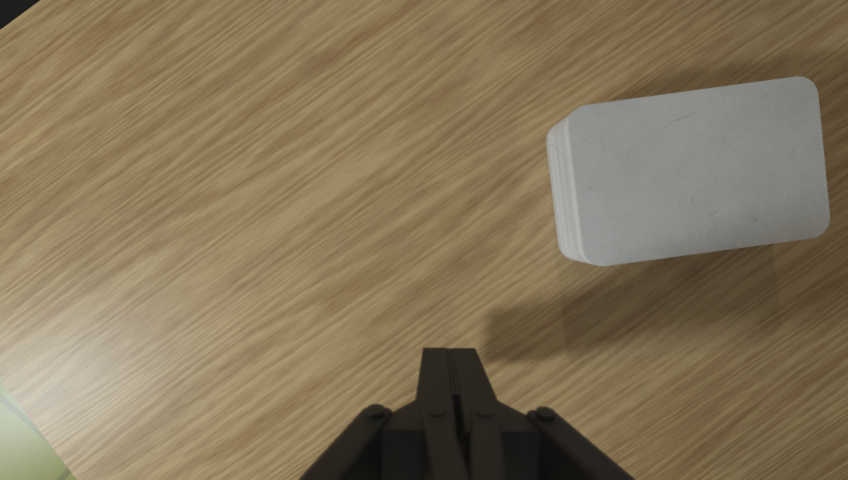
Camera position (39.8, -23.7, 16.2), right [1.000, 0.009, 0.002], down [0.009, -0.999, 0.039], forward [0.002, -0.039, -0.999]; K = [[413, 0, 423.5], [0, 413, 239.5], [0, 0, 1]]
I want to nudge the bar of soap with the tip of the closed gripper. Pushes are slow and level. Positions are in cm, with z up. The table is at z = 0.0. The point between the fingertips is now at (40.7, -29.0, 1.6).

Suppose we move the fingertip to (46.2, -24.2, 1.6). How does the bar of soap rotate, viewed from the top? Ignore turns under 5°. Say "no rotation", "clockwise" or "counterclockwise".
no rotation

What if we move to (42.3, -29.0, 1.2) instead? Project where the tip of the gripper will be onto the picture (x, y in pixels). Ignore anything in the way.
(491, 367)
